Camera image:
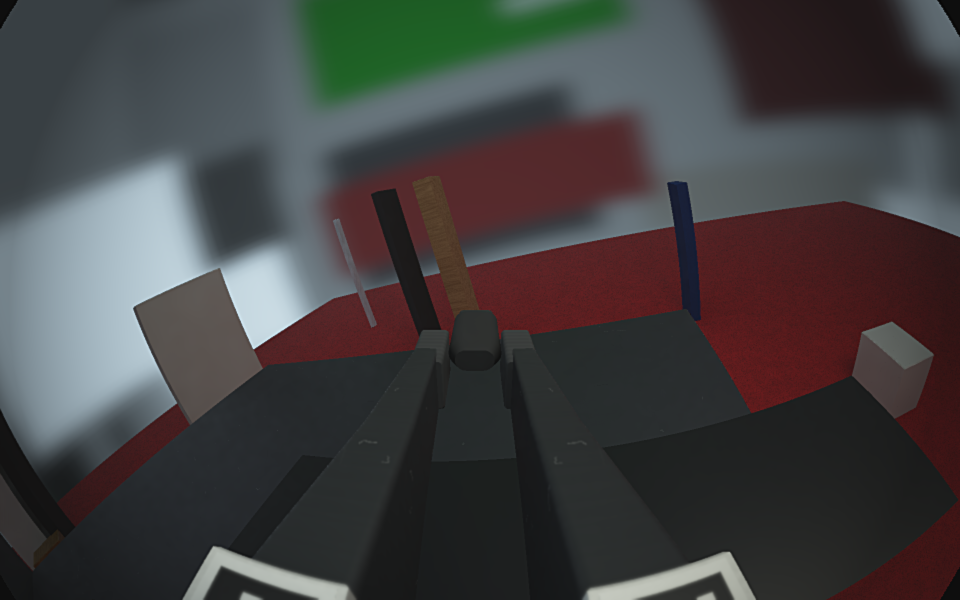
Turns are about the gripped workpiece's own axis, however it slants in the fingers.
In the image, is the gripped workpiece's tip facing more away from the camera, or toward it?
away
